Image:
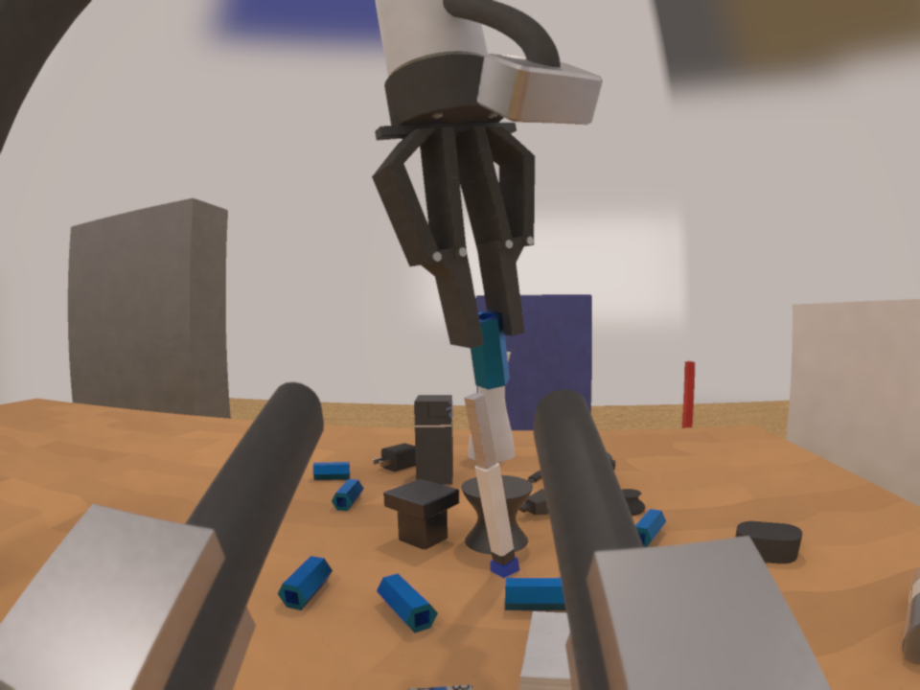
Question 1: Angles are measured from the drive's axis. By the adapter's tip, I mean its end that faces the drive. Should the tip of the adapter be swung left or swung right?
It should be swung right.
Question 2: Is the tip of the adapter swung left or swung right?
It's swung left.
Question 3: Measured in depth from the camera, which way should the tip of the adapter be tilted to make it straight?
Toward the camera
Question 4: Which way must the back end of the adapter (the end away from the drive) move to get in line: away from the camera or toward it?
Away from the camera
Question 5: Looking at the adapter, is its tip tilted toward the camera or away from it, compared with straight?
away
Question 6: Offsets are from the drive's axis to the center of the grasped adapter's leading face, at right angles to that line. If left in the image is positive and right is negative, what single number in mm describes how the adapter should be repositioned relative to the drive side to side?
+12.4 mm
